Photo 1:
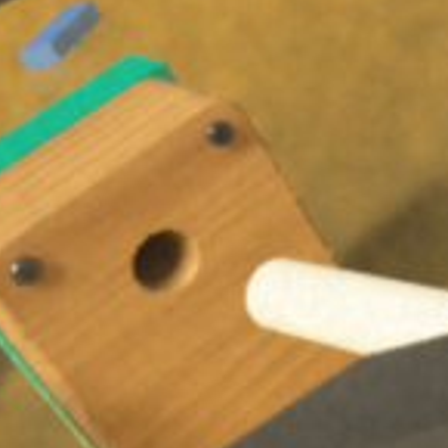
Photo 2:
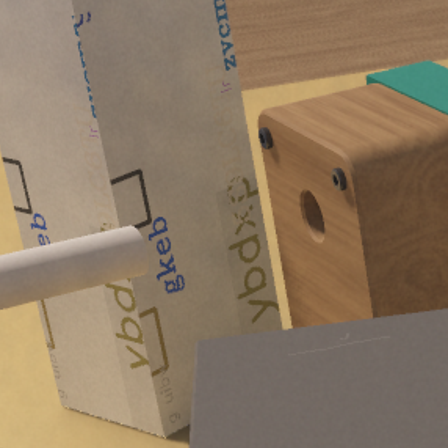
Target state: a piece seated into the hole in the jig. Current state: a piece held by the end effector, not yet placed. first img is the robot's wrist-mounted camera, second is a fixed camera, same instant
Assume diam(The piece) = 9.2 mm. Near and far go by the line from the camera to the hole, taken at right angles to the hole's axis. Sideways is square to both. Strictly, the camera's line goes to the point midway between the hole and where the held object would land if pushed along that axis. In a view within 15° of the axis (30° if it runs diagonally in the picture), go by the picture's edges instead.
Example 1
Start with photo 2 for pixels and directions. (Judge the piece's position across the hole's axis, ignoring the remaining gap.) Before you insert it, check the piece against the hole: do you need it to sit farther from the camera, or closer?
Farther

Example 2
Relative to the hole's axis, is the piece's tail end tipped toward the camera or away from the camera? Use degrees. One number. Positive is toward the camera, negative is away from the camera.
7

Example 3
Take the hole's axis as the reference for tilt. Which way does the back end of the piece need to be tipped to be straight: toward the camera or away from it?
The back end needs to be tipped away from the camera.

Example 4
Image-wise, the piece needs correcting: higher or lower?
Lower

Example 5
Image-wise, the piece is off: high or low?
High

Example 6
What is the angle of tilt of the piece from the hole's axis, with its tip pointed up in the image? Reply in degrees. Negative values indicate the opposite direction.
-1
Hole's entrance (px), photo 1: [165, 260]
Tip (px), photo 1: [279, 293]
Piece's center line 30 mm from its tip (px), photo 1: [415, 325]
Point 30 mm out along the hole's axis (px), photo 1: [256, 311]
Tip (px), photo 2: [136, 250]
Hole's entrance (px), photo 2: [312, 216]
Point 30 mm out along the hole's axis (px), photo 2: [165, 255]
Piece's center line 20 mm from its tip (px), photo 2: [33, 274]
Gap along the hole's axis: 36 mm
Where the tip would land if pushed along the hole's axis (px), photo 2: [314, 203]
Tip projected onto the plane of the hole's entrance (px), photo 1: [167, 235]
